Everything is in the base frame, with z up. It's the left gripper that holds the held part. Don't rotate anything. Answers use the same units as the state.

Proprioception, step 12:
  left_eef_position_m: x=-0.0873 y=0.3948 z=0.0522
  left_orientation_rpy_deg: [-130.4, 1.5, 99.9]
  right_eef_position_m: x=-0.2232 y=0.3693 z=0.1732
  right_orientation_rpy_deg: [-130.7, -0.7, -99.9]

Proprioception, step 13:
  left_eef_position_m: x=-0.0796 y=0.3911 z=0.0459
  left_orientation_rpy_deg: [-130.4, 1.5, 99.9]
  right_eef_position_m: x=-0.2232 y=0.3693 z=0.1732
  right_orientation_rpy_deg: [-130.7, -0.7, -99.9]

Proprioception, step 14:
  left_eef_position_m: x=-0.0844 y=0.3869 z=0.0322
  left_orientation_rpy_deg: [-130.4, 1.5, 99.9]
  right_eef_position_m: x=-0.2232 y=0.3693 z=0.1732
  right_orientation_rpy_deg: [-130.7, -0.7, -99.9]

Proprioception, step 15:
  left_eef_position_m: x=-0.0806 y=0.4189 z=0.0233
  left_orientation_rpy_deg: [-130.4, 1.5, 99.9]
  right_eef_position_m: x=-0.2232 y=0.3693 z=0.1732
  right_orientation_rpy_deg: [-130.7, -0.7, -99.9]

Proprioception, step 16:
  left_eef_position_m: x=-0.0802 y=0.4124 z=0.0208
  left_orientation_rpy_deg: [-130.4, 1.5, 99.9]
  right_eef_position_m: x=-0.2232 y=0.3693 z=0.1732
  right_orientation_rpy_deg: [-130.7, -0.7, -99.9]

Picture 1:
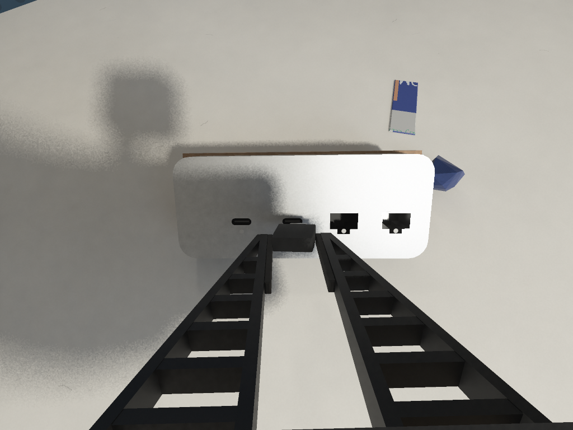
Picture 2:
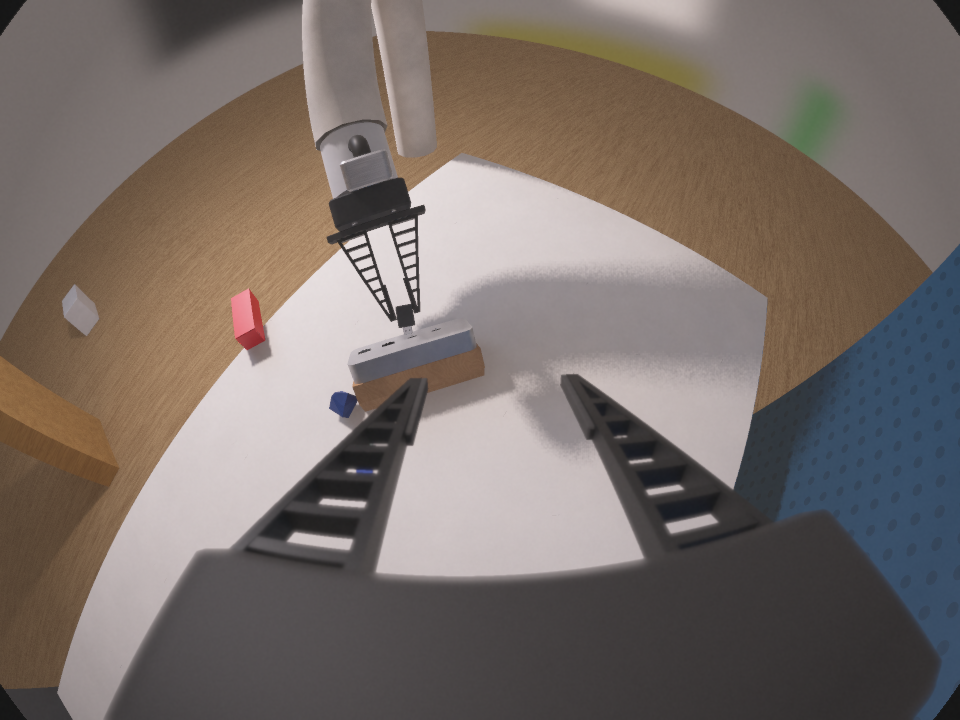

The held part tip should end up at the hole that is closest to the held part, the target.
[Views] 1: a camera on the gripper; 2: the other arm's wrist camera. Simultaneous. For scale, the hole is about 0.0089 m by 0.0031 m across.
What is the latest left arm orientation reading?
[-130.4, 1.5, 99.9]
